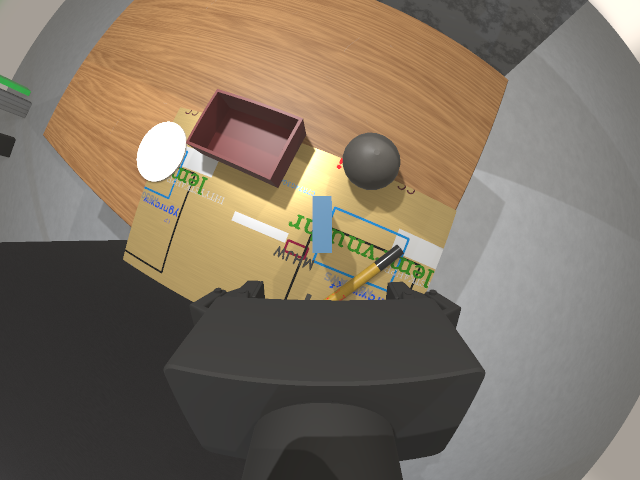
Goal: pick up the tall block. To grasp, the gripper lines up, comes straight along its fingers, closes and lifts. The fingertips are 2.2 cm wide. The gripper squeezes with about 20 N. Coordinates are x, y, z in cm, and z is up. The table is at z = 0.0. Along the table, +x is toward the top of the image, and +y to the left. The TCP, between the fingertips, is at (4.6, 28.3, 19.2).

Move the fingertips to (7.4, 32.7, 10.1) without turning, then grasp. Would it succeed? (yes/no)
no
